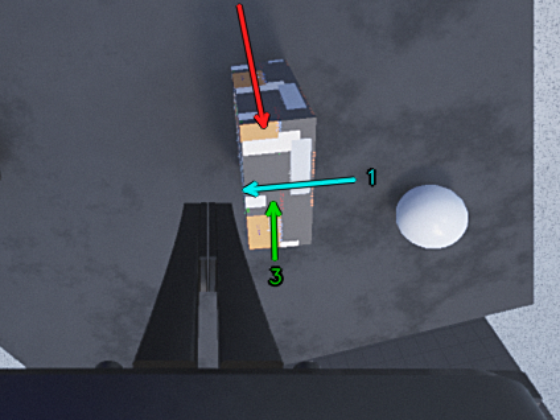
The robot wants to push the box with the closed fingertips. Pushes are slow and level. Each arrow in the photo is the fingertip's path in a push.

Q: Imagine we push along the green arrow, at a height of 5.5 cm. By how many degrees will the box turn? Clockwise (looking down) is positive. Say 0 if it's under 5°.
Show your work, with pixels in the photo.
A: The push goes from (274, 258) to (273, 203).
In the photo, it goes mostly up.
The center of mass is at (268, 149). Projected to the push's height, it's at (271, 159).
The push's line passes through the center of mass.
Pushing up, through the center of mass, slides it with almost no turn.
Answer: 0
